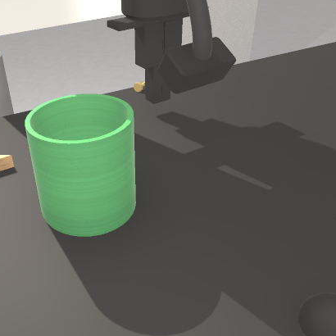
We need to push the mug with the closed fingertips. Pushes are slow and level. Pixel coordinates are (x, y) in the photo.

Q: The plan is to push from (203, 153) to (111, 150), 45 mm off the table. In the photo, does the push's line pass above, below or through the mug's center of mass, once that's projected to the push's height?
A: Through it

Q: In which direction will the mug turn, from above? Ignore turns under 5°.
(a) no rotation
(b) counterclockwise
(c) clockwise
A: a
